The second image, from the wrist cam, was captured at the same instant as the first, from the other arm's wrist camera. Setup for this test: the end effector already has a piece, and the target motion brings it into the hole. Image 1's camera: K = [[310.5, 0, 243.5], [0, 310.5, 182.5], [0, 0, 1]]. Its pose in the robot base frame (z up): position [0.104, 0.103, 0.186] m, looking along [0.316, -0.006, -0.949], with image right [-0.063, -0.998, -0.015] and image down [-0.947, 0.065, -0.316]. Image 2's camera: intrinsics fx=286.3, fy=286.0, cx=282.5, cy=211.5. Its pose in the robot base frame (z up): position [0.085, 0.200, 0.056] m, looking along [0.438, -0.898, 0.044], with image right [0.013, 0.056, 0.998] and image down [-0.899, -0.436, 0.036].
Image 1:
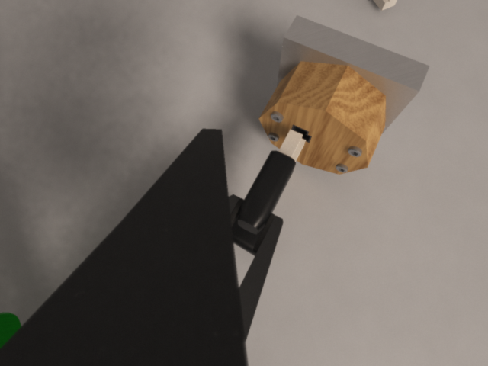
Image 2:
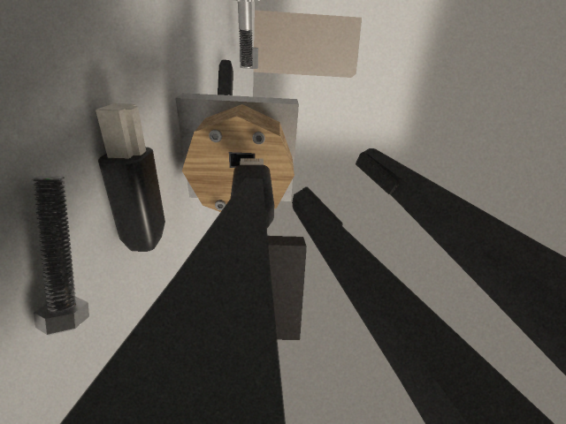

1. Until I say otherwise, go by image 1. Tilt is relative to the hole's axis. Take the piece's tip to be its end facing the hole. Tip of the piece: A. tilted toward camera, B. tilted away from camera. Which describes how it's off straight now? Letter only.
B
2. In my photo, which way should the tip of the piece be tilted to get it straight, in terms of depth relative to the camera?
Toward the camera
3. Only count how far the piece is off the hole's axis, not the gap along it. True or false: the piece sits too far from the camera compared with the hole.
False
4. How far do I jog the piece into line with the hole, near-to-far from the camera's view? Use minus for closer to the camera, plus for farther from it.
+6 mm
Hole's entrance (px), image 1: (298, 134)
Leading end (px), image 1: (294, 137)
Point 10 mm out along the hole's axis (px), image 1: (290, 150)
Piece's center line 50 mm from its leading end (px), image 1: (249, 224)
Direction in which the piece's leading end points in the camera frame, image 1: [0.46, -0.82, 0.34]
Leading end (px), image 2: (252, 164)
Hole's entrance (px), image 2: (242, 160)
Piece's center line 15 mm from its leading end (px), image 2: (252, 177)
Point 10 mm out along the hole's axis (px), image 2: (240, 168)
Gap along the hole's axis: 6 mm
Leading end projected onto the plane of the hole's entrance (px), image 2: (252, 160)
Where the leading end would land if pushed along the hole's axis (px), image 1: (299, 128)
